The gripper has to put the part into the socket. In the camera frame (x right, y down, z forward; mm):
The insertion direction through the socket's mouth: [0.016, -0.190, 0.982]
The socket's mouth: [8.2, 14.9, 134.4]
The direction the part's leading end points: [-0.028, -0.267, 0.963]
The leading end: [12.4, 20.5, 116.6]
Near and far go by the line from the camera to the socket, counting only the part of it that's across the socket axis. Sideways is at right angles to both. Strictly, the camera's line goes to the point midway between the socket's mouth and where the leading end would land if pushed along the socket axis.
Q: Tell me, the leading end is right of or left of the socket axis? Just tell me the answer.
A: right
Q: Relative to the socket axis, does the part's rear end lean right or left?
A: right
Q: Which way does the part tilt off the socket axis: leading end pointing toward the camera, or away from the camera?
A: toward
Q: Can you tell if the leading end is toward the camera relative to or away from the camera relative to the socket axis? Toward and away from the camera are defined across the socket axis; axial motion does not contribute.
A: away
